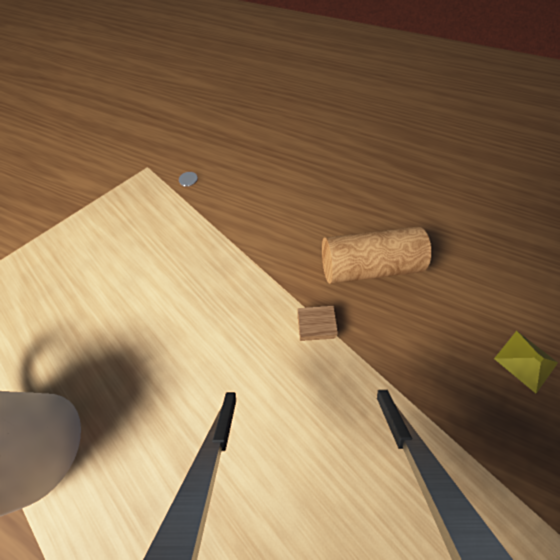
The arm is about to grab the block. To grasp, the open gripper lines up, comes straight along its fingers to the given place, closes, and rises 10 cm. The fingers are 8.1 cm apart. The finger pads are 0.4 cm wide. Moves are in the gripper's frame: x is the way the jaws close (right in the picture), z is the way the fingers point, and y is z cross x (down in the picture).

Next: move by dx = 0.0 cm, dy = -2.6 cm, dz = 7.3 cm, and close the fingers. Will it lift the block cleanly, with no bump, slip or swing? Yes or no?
No

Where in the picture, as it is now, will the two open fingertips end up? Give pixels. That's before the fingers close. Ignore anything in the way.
[248, 303] and [350, 301]
